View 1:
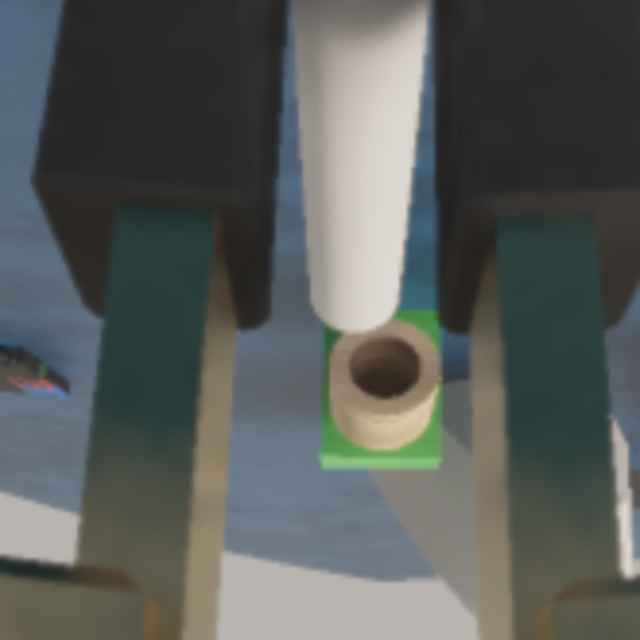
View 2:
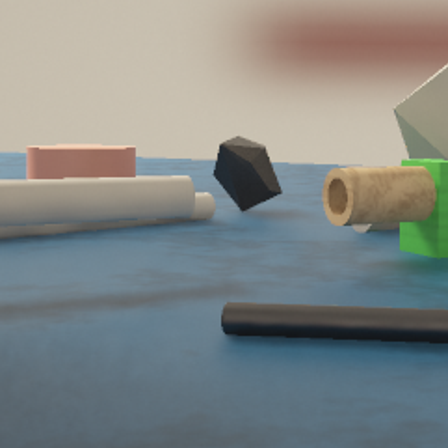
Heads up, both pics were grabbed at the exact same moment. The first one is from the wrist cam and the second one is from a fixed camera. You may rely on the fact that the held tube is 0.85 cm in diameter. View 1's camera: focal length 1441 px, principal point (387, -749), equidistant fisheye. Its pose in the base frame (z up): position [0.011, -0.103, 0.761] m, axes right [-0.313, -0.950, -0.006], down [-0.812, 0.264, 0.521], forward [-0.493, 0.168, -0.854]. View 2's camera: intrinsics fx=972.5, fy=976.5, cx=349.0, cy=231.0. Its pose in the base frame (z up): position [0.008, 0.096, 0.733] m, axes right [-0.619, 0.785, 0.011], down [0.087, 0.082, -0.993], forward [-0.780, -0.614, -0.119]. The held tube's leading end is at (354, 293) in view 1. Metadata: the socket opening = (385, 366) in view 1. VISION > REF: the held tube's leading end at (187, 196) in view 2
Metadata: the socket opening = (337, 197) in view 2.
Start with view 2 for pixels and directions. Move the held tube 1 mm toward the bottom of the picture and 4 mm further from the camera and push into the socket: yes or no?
Yes. It's already straight, so go ahead.
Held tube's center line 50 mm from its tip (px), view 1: (358, 93)
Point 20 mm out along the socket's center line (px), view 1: (389, 325)
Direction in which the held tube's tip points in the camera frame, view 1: [-0.02, 0.85, 0.52]
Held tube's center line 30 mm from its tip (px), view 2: (38, 202)
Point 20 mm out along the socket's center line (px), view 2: (259, 200)
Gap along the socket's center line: 39 mm
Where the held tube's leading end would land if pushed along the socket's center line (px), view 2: (346, 190)
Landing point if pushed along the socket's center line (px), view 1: (352, 379)
